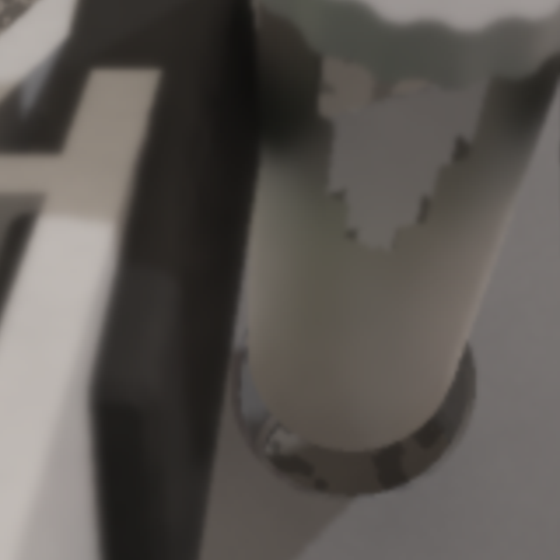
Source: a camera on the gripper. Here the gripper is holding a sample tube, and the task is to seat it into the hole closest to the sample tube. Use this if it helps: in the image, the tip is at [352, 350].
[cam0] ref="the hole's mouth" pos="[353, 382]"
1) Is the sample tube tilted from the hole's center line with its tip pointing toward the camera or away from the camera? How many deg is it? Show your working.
If it were straight, the sample tube would be seen about 19° from end-on
It's seen about 12° from end-on
Its upper end leans 19 - 12 = 7° toward the camera, so its tip points away from the camera
Answer: away, 7 degrees
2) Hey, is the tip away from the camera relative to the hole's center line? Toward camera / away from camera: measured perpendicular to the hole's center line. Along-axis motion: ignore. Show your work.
Tip at [352, 350], hole at [353, 382]
Gap along the axis ≈ 2.9 mm
Pushed straight in, it lands at [352, 365]
Its miss has a component of 17.2 px away from the camera
Scale that way ≈ 15.14 px/mm
Offset = 17.2 / 15.14 = 1.1 mm
Answer: yes
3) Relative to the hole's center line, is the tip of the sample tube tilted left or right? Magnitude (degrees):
left, 3 degrees
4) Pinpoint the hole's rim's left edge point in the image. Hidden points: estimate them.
[238, 388]
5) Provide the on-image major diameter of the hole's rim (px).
229 px
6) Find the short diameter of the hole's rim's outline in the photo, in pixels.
217 px
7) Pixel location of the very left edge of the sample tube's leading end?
[258, 354]
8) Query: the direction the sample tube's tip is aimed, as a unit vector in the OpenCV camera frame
[-0.09, 0.32, 0.94]
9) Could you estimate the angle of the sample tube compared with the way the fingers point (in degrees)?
45 degrees
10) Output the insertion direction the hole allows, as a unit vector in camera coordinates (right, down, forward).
[-0.03, 0.43, 0.90]
